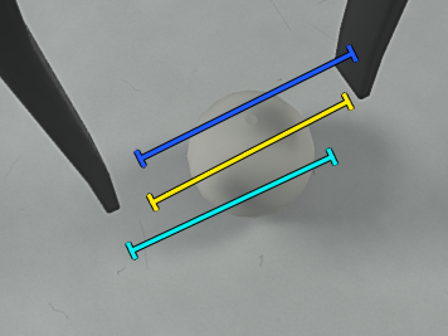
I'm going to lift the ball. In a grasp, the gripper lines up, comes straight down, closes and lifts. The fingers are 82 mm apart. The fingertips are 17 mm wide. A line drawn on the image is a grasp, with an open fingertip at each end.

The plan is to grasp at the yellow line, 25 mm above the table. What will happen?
It's held firmly, and lifts cleanly.
